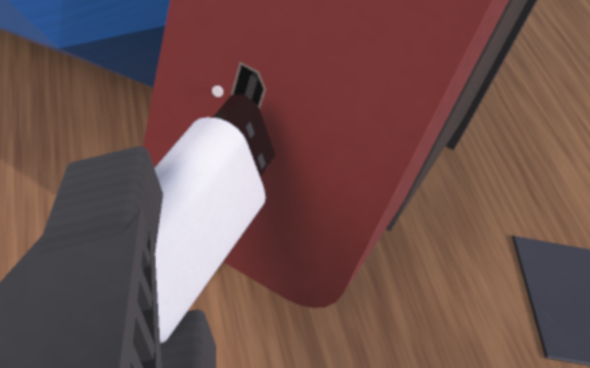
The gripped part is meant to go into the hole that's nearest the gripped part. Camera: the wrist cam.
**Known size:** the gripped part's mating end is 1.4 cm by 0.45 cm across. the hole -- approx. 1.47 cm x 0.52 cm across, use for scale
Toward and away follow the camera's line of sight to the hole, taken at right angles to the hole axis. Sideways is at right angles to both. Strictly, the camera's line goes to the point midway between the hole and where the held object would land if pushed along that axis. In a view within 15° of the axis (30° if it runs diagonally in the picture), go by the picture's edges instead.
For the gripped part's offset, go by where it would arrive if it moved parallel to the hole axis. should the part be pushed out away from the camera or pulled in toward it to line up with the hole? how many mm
pushed out away from the camera, 4 mm

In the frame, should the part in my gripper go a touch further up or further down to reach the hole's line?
up

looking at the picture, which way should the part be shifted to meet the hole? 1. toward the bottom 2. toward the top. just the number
2

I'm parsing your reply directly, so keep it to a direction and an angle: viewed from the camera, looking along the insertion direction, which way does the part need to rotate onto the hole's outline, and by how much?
clockwise 31°

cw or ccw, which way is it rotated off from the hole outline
ccw

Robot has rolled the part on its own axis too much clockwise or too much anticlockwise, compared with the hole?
anticlockwise

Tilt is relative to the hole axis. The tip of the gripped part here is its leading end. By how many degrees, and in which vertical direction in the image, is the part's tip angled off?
5° up

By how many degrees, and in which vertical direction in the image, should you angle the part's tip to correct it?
5° down

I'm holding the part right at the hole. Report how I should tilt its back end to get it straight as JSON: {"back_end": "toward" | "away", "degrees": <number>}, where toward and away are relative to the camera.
{"back_end": "toward", "degrees": 6}
